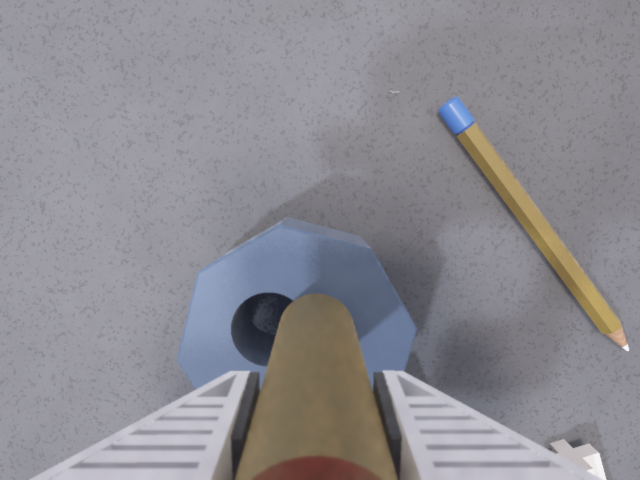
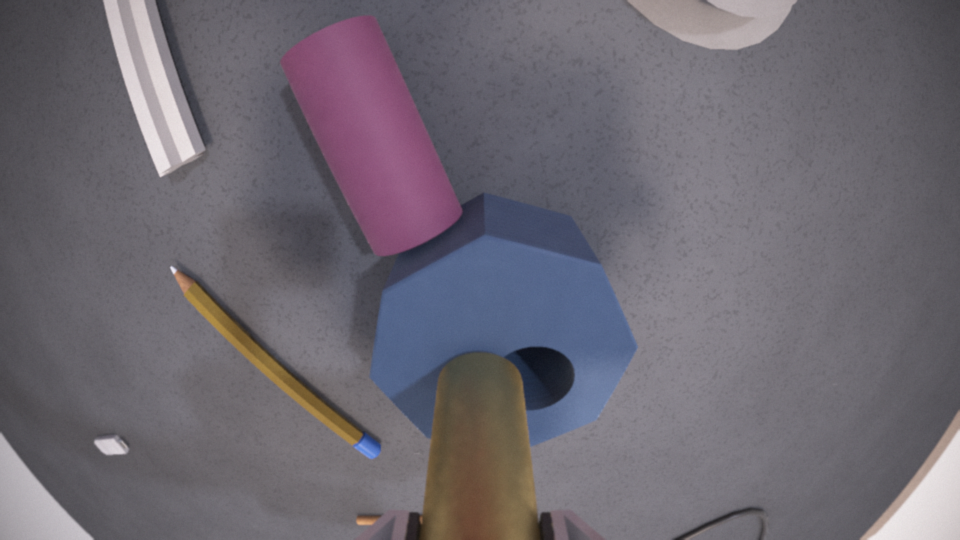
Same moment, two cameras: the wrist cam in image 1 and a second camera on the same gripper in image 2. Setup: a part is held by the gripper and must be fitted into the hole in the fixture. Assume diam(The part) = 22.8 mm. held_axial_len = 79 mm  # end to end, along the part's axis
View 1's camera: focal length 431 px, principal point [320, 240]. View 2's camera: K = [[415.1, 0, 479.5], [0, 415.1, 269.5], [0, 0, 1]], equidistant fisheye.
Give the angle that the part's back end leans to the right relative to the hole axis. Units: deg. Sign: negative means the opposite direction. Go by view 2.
0

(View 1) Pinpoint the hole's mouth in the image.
[269, 329]

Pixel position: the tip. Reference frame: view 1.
[316, 330]

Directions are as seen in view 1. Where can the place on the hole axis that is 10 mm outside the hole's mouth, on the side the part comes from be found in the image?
[265, 341]

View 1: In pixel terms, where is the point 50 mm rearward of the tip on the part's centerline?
[316, 417]

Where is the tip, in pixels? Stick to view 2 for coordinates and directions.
[479, 385]

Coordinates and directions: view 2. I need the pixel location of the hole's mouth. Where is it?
[532, 380]

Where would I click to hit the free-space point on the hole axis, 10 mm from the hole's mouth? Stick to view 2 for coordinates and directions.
[536, 405]

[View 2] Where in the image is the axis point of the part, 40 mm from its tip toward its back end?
[479, 514]

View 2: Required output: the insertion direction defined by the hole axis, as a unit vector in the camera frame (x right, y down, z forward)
[0.00, -0.43, 0.90]

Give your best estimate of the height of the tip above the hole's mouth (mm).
1 mm

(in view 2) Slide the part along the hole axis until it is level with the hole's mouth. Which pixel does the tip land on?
[479, 382]

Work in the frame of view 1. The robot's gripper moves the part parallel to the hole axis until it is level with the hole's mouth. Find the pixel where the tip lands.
[316, 328]
